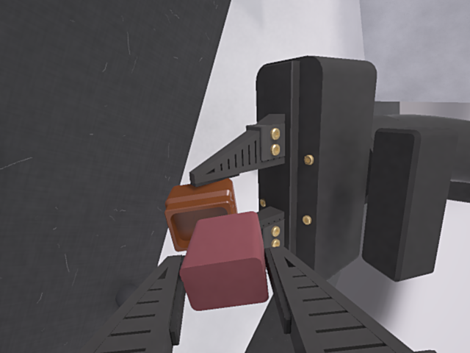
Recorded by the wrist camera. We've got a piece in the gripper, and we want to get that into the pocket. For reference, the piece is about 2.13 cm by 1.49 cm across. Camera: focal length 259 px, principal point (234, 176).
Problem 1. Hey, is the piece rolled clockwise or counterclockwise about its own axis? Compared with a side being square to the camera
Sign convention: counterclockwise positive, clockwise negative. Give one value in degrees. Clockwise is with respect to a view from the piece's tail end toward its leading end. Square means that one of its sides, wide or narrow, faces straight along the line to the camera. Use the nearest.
17.4
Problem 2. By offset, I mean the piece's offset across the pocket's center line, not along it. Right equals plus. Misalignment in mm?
11 mm
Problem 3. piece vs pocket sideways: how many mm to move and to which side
11 mm, left
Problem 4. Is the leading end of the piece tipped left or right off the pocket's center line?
right
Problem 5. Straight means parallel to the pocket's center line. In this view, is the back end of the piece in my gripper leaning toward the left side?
Yes
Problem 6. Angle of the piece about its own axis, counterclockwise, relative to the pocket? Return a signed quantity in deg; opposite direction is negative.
3.3
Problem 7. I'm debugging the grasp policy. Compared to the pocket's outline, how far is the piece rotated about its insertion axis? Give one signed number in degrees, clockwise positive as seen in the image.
-3.3°
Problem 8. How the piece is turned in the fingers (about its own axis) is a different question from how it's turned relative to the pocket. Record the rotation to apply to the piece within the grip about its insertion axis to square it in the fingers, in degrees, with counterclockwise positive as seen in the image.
-9.2°
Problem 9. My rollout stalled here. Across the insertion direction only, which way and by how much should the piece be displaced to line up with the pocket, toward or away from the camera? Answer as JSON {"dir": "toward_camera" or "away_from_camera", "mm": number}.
{"dir": "away_from_camera", "mm": 8}
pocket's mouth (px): (201, 228)
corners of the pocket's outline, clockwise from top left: (168, 214), (226, 205), (232, 241), (178, 249)
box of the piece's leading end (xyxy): [195, 209, 264, 256]
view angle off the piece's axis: 32.7 degrees
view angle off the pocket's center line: 32.3 degrees
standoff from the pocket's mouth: 16 mm
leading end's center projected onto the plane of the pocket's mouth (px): (229, 212)
